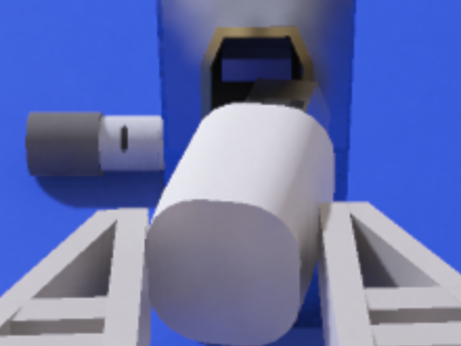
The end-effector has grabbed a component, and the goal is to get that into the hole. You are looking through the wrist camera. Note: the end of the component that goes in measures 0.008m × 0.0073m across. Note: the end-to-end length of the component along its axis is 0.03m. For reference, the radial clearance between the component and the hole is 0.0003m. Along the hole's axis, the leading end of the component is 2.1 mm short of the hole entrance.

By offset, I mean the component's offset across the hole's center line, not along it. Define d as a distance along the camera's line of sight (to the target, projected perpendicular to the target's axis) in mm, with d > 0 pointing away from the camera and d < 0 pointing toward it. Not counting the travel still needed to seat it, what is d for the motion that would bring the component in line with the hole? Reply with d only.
-3.3

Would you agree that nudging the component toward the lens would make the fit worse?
No

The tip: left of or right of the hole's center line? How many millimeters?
2.7 mm right

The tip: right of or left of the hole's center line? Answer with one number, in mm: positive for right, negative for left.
2.7

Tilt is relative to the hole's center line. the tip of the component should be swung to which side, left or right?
left

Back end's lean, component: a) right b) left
b

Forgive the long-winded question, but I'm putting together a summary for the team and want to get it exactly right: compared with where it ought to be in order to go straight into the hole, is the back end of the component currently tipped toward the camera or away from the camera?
Toward

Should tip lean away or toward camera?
toward

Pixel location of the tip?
(287, 115)

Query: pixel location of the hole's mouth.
(256, 74)

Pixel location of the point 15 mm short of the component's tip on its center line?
(258, 186)

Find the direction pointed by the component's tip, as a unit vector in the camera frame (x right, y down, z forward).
[0.20, -0.46, 0.86]

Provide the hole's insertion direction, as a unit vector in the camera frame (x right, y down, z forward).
[0.01, -0.58, 0.81]

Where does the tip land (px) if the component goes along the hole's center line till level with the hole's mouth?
(286, 103)
